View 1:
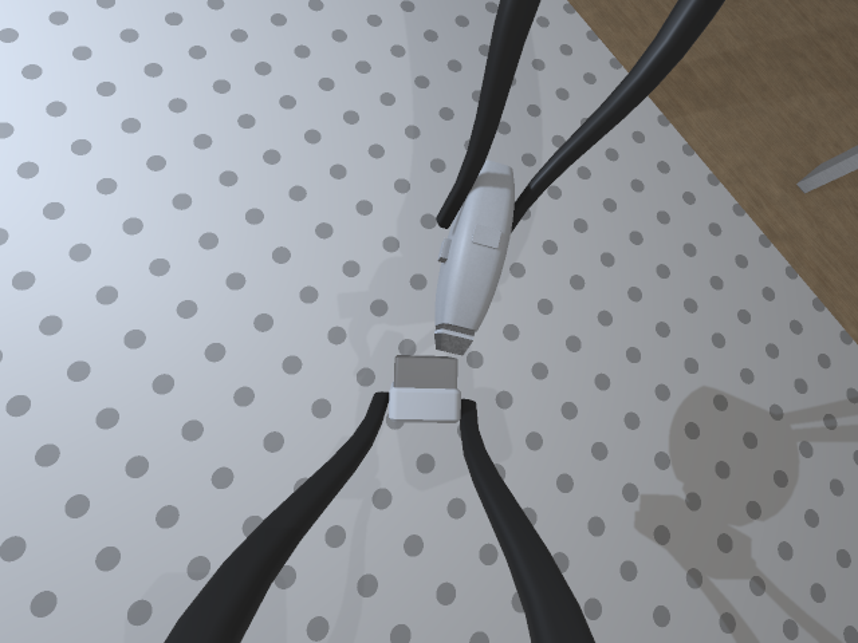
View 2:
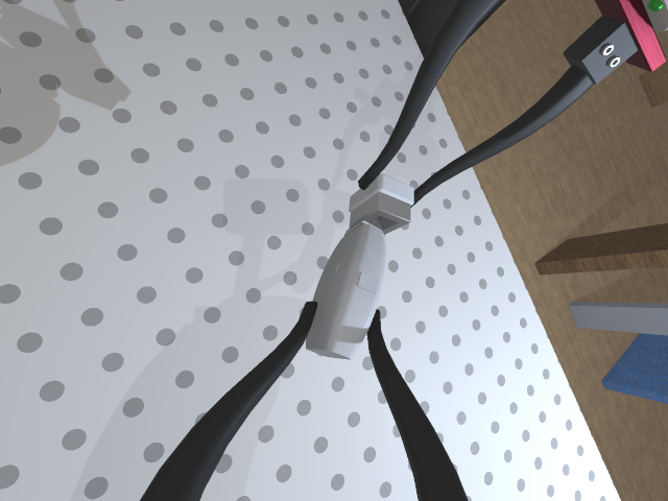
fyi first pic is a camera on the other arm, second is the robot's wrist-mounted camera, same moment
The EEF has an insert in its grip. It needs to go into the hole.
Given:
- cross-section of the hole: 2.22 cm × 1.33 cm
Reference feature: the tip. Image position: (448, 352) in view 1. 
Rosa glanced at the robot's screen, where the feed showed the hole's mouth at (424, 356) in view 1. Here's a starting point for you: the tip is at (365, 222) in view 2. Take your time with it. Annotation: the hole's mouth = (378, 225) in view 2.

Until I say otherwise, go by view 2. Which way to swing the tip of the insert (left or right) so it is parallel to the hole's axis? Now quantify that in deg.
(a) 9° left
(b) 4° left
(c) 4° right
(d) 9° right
a

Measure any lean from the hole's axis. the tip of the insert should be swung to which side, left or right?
left

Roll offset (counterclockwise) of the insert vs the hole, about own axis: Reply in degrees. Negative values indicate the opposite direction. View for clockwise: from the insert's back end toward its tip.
3

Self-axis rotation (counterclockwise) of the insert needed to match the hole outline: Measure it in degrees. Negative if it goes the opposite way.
-3

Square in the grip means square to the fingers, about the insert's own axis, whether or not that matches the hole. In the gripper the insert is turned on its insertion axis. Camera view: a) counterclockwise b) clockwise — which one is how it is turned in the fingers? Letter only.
b
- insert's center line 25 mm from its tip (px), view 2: (354, 259)
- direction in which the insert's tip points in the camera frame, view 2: [0.29, -0.86, 0.43]

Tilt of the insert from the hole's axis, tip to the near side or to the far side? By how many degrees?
7° to the far side

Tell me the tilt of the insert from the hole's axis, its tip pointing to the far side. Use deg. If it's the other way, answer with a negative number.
7
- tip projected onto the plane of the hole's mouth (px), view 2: (365, 219)
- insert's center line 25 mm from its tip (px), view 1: (462, 294)
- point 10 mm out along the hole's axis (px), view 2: (377, 240)
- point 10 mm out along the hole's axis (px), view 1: (424, 332)

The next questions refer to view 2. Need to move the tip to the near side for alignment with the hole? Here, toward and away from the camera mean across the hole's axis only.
no

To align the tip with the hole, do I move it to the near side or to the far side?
far side
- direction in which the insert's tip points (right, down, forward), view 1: [-0.23, 0.97, -0.09]
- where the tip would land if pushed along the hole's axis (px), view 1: (448, 357)

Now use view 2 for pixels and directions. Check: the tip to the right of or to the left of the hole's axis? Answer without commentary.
left

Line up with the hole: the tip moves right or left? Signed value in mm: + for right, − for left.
8
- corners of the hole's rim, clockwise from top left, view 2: (359, 227), (380, 215), (398, 222), (376, 233)

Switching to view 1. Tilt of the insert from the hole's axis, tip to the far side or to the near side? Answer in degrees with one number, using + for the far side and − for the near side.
-1
